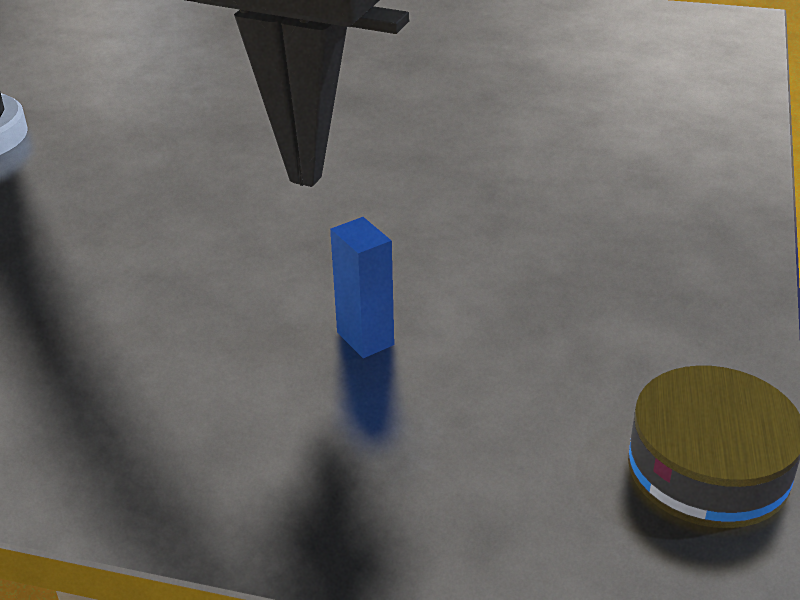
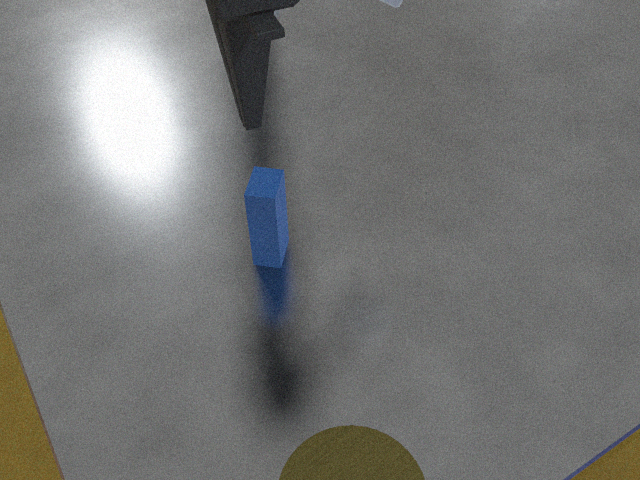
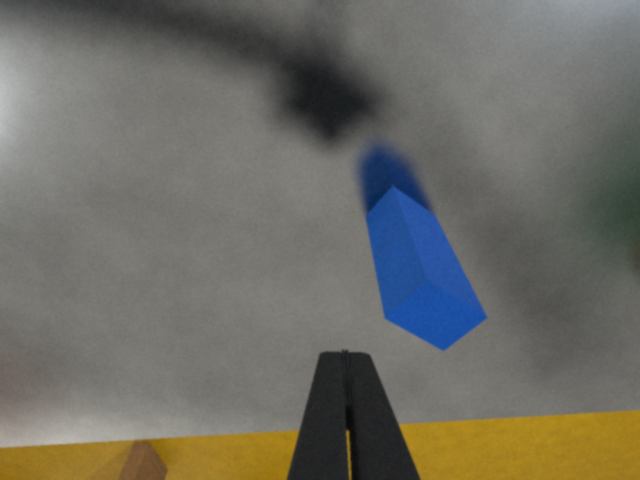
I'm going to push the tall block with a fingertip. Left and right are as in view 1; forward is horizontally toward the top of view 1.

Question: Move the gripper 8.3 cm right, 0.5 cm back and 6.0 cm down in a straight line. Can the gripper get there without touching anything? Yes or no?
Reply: No
